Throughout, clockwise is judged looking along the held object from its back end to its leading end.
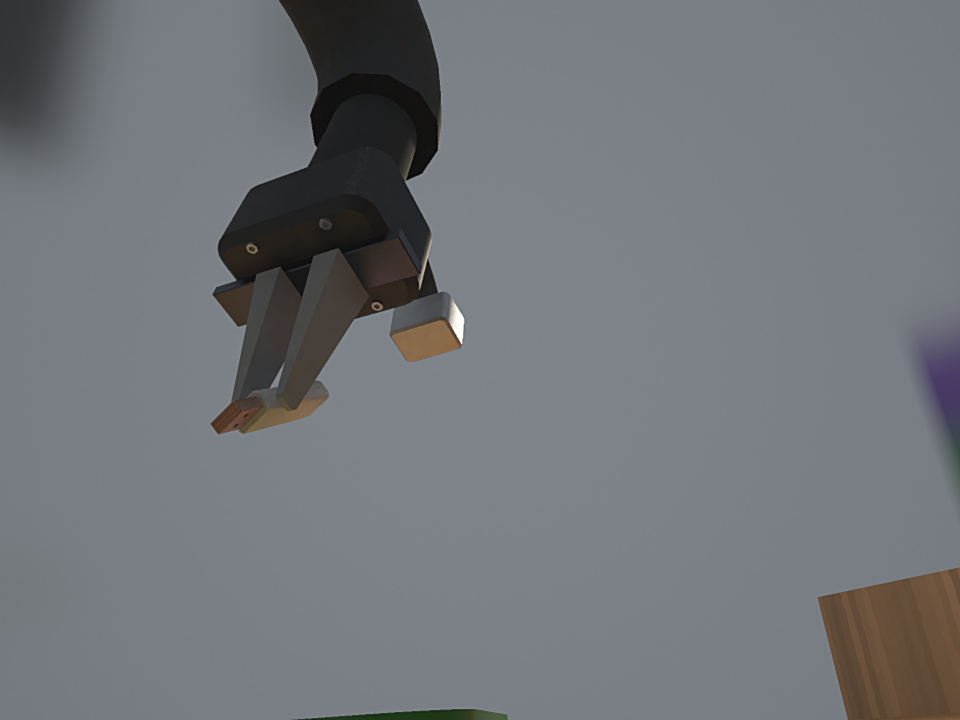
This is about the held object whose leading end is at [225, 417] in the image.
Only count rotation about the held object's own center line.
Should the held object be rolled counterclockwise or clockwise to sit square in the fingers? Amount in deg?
counterclockwise, 27°
